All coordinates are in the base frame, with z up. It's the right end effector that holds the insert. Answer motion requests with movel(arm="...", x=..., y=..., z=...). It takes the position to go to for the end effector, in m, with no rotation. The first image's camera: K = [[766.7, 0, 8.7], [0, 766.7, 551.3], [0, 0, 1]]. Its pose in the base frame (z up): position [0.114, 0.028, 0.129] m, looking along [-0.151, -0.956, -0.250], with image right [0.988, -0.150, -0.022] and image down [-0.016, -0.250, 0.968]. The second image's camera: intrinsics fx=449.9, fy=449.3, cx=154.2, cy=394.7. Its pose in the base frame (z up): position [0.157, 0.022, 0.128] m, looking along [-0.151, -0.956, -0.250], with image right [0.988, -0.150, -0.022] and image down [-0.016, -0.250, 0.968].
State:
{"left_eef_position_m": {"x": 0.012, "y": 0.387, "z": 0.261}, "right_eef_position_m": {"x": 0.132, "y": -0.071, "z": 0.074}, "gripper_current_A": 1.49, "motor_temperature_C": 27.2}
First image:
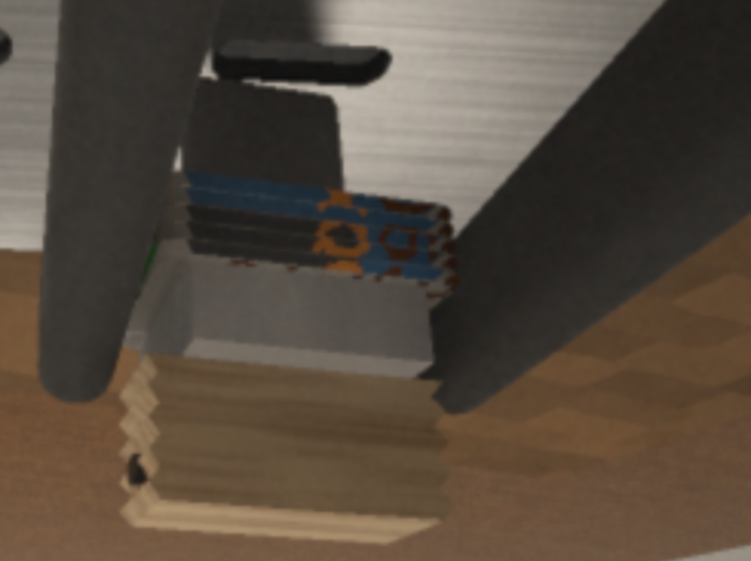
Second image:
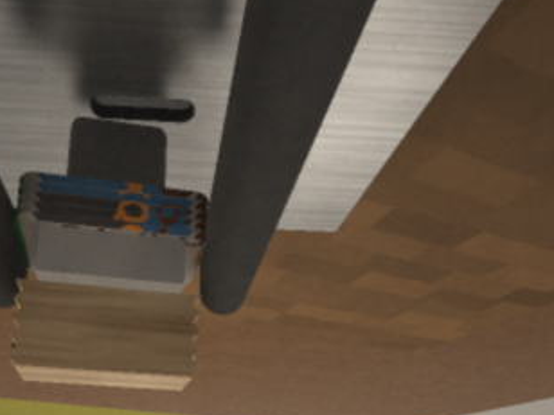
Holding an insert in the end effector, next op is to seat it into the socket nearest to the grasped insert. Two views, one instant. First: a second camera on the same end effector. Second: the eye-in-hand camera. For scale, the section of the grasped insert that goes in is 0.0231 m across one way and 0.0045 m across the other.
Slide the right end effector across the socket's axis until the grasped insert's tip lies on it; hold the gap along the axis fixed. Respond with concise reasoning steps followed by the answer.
Now at {"x": 0.132, "y": -0.071, "z": 0.074}
Move by {"x": 0.006, "y": 0.001, "z": 0.000}
x: 0.132 + 0.006 = 0.138
y: -0.071 + 0.001 = -0.070
z: 0.074 + 0.000 = 0.074
Answer: movel(arm="right", x=0.138, y=-0.070, z=0.074)
